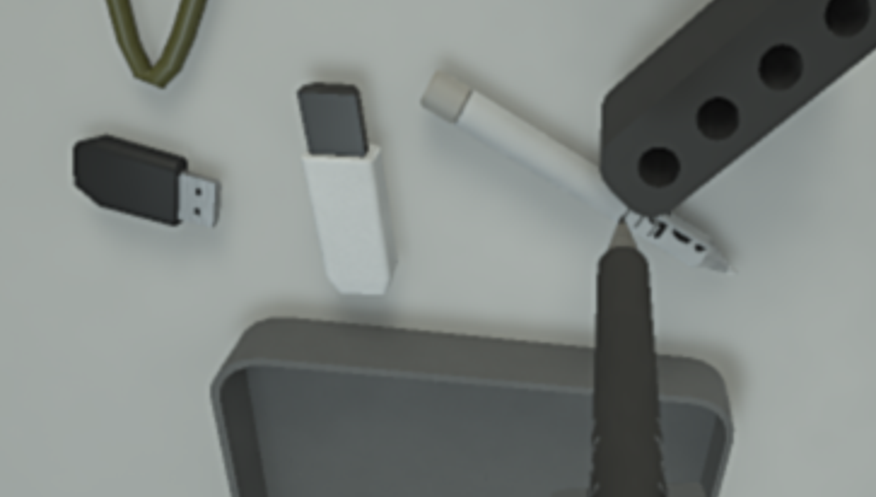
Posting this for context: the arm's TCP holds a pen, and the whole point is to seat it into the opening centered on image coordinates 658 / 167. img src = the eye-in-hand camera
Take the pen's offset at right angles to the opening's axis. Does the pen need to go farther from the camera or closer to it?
Farther from the camera, by 1.0 mm.
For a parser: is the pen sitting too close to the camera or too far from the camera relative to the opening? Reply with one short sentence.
It is too close to the camera.
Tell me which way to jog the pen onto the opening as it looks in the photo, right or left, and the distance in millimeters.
Right, 9.1 millimeters
